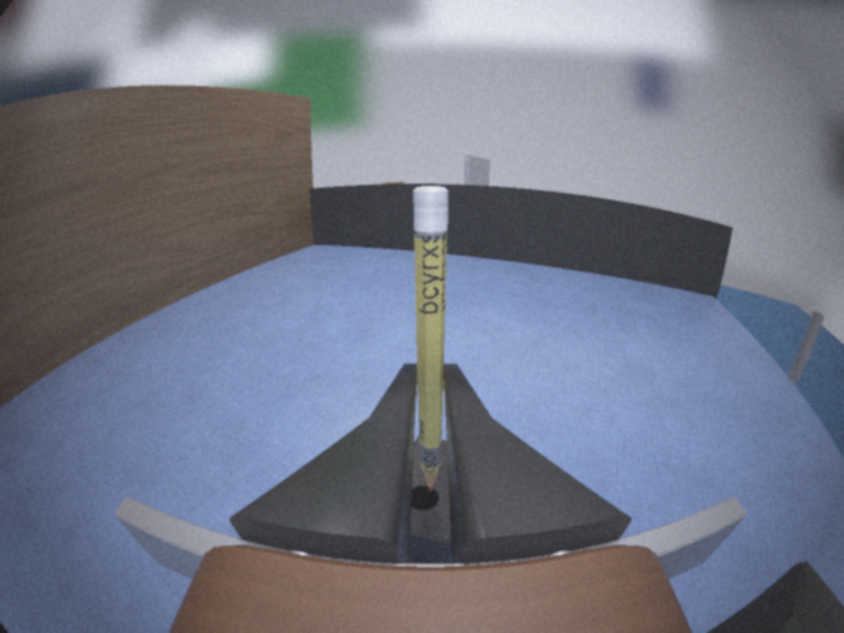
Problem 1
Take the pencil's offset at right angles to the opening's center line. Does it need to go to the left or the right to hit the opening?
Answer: left
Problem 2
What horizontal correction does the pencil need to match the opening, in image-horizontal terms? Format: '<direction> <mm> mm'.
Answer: left 3.9 mm
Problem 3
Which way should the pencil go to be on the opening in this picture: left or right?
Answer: left
